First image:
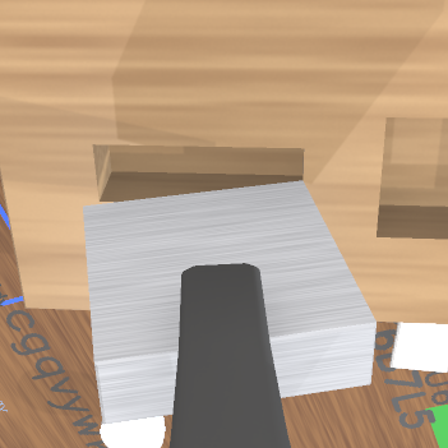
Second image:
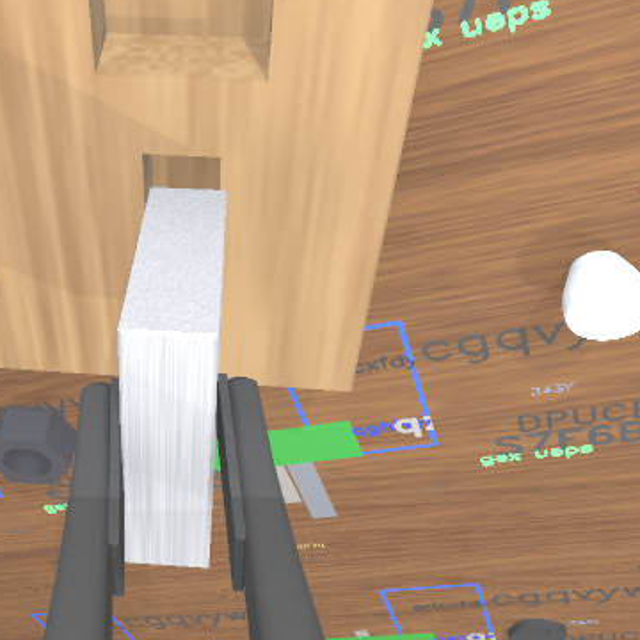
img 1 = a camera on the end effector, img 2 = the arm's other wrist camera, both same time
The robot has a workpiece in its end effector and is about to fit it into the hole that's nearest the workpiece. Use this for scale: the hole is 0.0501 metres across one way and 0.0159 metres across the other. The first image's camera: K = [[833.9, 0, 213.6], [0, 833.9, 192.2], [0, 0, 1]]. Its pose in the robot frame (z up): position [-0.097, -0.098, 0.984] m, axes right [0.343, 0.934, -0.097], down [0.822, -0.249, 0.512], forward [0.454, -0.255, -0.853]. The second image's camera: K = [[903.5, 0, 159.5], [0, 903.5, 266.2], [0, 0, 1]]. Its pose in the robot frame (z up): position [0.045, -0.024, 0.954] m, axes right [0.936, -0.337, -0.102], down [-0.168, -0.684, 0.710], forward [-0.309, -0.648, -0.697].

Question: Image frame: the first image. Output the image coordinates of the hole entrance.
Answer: (198,175)
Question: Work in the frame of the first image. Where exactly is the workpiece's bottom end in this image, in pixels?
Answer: (195,219)
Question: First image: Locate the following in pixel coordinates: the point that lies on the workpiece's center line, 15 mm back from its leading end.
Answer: (206,258)
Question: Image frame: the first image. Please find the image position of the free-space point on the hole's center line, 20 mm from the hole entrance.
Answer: (188,220)
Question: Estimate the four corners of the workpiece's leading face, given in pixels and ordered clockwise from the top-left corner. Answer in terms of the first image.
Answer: (85,206), (300,181), (298,232), (92,258)
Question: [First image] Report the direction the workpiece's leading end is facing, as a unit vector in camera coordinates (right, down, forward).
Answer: [-0.17, -0.51, 0.84]
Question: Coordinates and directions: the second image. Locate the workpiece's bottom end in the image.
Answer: (186,294)
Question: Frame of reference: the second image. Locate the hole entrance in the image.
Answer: (182,245)
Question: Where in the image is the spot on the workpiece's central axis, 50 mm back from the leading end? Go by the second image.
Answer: (166,459)
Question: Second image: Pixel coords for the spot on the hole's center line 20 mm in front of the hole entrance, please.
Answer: (173,312)
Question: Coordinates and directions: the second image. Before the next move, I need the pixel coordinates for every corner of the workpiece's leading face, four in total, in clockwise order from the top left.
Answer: (153,188), (224,191), (216,388), (153,385)
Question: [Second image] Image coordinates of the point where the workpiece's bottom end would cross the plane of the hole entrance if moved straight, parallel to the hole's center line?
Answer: (192,241)
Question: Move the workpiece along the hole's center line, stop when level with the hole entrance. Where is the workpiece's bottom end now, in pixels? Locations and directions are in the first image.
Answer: (203,184)
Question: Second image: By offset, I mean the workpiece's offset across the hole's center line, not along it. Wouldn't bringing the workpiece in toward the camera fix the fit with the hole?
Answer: No
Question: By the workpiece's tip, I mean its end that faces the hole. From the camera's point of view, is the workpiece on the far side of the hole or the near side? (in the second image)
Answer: The near side
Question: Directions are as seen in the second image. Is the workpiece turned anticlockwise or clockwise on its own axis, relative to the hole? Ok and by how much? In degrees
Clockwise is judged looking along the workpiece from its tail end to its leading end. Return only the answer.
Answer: 0°
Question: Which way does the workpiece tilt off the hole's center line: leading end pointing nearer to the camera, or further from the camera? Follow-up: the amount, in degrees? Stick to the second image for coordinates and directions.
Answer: Further, 15°
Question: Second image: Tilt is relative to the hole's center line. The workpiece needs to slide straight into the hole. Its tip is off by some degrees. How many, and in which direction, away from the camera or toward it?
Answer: 15 degrees, away from the camera.
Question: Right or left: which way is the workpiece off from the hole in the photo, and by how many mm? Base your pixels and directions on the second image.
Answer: Right, 2.2 mm
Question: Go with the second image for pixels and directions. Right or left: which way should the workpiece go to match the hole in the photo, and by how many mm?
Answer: Left, 2.2 mm
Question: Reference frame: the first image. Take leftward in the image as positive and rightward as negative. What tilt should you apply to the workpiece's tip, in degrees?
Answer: -15°
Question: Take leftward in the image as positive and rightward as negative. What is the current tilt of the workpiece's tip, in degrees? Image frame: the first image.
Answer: 15°
